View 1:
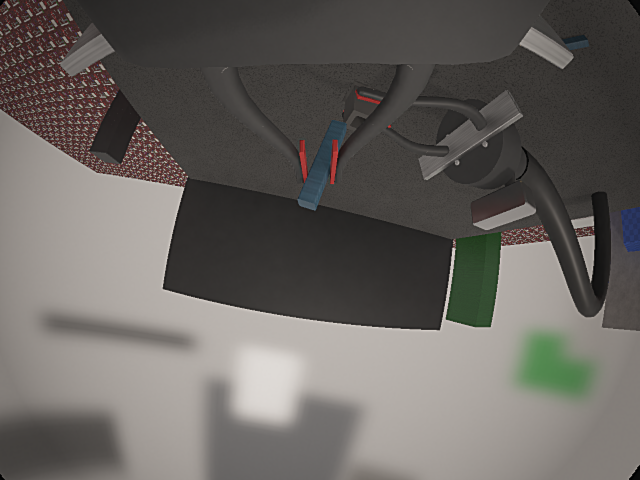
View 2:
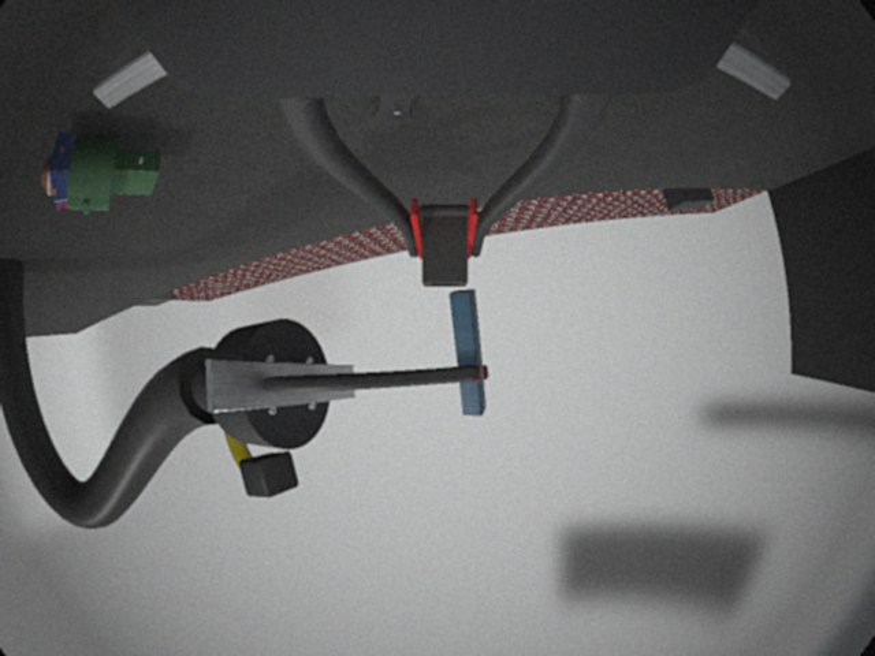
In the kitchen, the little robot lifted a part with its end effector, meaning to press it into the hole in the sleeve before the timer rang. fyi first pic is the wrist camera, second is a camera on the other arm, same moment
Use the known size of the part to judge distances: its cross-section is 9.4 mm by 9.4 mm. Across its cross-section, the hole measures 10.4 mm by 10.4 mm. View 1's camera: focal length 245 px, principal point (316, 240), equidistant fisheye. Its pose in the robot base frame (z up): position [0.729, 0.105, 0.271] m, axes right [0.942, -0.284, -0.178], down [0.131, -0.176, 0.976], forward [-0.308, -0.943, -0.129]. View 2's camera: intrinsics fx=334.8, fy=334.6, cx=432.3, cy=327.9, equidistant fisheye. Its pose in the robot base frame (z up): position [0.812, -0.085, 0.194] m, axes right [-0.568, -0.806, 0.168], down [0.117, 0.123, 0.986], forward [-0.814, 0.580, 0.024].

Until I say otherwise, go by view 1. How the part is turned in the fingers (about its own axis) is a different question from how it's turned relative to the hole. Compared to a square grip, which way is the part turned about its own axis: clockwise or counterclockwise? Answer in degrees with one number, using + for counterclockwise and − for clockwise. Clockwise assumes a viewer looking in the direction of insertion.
2
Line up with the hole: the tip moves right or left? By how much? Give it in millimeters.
right, 12.9 mm
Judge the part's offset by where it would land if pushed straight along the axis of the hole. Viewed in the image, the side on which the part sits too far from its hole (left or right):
Left
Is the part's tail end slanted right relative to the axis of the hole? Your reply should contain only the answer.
no
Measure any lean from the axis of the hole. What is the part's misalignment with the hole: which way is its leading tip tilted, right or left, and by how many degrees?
Right, 13 degrees
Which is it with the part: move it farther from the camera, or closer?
Move it closer to the camera, 2.7 mm.
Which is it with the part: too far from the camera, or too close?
Too far from the camera, 2.7 mm.
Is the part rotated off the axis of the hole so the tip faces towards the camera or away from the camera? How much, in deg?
towards, 2°
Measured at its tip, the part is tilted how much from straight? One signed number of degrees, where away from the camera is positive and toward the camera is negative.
-2°
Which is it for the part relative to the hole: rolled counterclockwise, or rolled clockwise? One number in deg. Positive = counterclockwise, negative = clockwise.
20
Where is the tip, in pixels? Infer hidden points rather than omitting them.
(339, 126)
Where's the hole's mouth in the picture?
(360, 123)
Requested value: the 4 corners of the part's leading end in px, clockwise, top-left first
(331, 119), (346, 123), (346, 133), (331, 129)
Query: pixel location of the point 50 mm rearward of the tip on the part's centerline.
(310, 195)
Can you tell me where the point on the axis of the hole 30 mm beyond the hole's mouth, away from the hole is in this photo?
(359, 163)
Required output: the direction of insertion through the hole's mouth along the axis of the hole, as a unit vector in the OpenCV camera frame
[0.13, -0.95, 0.28]
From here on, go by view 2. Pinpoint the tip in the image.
(462, 291)
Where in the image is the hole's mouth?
(445, 284)
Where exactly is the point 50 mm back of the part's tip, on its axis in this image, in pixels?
(473, 400)
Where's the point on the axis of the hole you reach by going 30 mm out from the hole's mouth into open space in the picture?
(445, 362)
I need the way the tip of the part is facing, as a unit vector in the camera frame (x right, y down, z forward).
[-0.13, -0.97, -0.21]
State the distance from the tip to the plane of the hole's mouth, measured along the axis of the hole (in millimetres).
1.5 mm
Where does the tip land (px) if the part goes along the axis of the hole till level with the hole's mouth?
(462, 287)
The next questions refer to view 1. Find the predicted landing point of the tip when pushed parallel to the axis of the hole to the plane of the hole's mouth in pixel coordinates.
(339, 124)
